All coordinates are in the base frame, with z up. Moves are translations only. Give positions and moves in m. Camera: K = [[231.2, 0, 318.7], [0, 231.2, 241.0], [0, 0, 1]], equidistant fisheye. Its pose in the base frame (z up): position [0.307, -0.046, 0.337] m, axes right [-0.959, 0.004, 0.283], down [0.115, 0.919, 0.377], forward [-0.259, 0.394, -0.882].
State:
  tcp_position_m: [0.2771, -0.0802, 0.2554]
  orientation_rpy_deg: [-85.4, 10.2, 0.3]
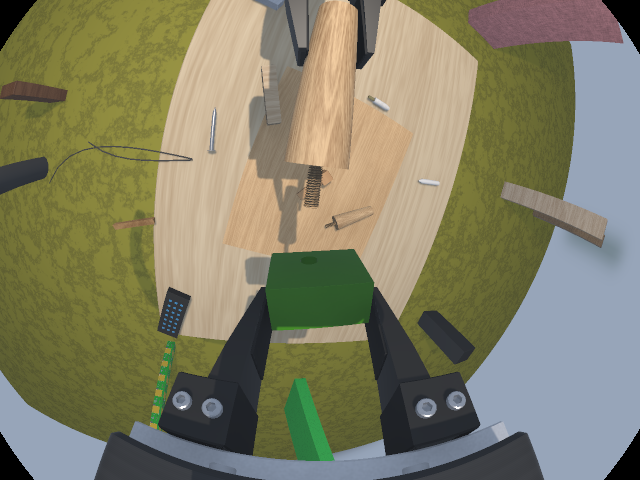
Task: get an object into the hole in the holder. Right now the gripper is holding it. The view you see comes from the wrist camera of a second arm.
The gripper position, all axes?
[0.2771, -0.0802, 0.2554]

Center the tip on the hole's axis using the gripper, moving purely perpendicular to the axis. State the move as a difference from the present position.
[0.0023, -0.0001, 0.0042]
